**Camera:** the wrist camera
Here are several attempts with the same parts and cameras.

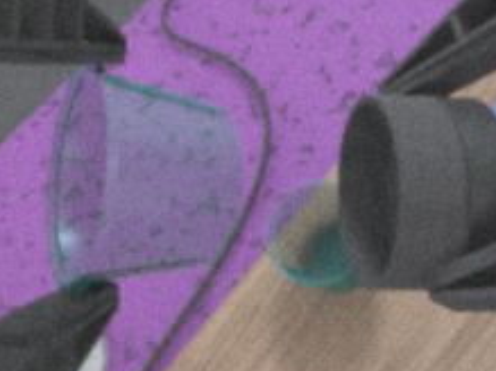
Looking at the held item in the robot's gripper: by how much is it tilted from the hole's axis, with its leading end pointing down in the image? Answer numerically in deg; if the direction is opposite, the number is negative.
3.4
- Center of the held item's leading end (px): [207, 185]

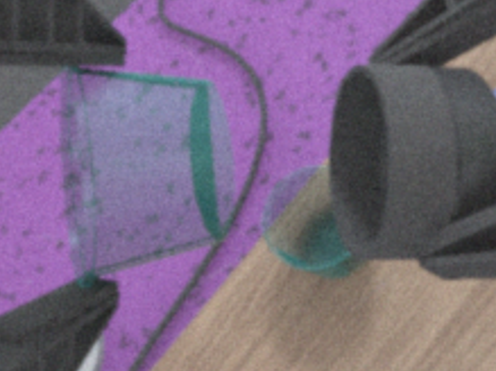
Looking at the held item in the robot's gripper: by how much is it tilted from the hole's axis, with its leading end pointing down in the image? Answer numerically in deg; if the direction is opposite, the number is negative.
-5.8
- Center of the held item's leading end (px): [211, 160]

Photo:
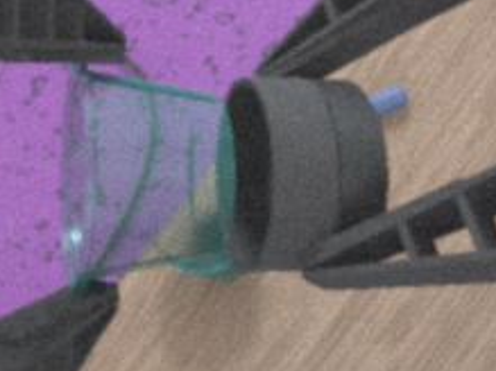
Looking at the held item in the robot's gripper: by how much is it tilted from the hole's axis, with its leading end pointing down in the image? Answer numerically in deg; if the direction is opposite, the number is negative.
0.0
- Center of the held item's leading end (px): [211, 173]

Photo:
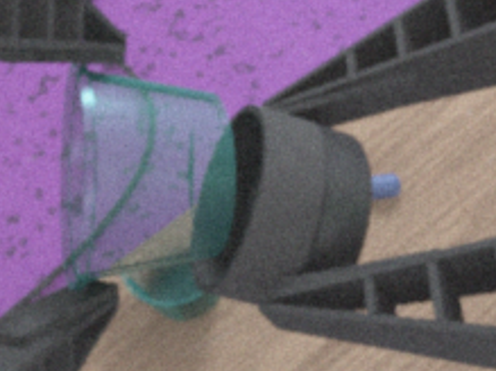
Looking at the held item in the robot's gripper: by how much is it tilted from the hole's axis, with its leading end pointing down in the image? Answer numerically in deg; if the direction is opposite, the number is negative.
-15.5
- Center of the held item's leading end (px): [211, 173]

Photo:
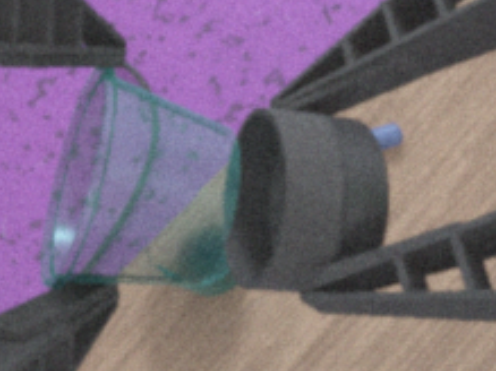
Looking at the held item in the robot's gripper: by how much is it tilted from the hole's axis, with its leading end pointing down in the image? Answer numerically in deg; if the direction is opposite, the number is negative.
7.5
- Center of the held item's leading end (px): [207, 204]

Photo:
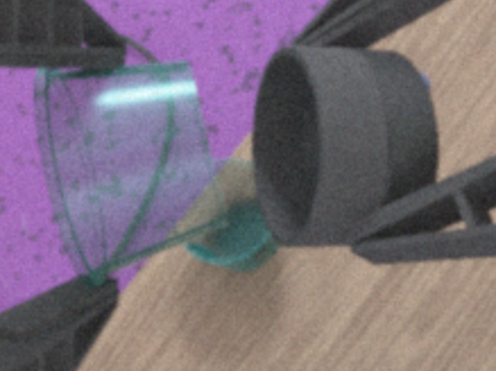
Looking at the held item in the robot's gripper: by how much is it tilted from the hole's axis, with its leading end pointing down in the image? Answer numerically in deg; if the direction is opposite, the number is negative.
-13.7
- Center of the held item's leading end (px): [208, 141]

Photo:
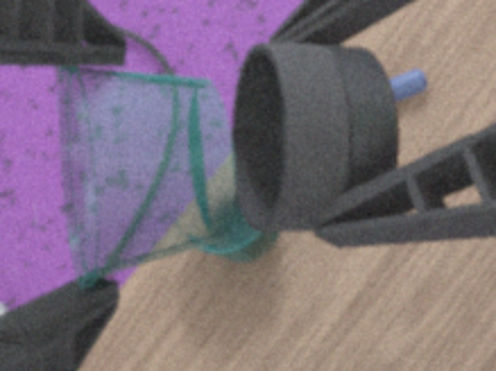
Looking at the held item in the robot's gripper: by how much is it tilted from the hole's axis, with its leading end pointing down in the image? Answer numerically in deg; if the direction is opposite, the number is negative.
-5.7
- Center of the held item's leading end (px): [211, 158]

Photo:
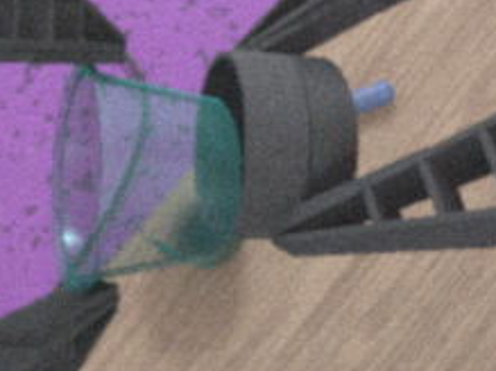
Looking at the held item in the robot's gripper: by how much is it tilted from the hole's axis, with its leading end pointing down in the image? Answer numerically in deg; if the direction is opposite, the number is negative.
-0.3
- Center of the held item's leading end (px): [209, 177]
